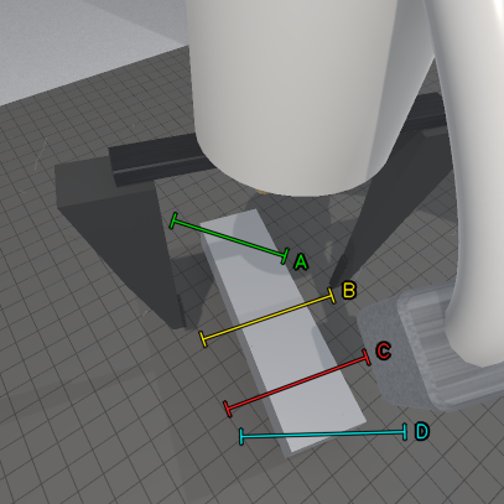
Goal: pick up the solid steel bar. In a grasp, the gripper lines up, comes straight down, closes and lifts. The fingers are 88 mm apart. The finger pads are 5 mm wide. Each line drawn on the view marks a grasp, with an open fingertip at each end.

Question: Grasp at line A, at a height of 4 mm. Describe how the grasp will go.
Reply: It slips out as the fingers close.
